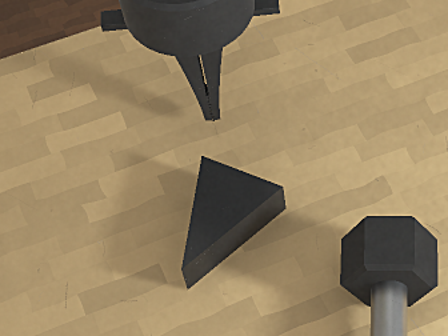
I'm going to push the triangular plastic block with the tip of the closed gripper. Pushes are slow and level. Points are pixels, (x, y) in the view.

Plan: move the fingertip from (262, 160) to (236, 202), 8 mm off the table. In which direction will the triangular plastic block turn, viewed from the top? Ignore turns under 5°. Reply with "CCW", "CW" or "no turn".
no turn
